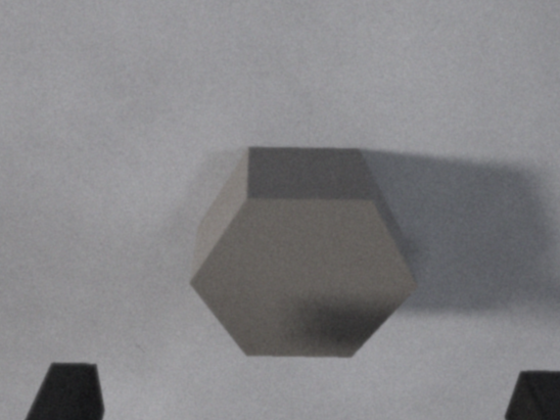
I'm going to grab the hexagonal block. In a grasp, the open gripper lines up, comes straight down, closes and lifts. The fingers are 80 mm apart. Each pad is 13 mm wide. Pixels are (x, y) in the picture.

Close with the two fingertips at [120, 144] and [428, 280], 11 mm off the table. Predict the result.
It's held firmly, and lifts cleanly.
